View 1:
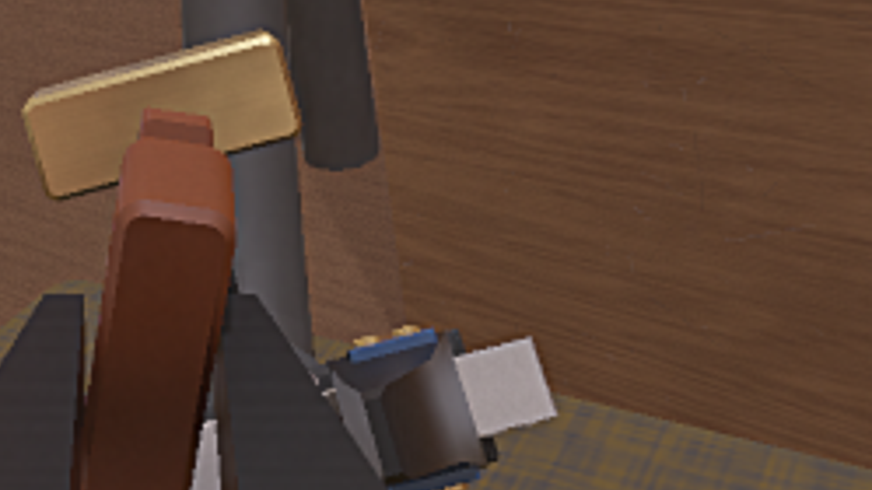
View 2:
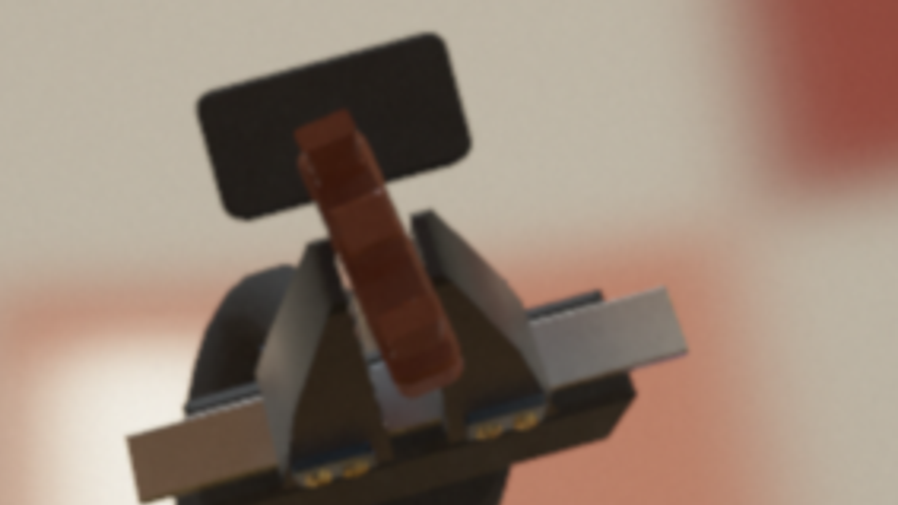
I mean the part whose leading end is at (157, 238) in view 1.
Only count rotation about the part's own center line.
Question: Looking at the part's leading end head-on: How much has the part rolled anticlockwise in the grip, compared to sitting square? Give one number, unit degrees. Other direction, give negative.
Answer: 8.1

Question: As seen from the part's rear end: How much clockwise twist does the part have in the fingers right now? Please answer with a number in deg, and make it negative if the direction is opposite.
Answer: 8.1

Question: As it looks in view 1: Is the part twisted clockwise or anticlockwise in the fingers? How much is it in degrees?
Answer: clockwise, 8.1°

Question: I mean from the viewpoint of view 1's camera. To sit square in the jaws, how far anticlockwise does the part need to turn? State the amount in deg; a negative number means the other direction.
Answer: 8.1
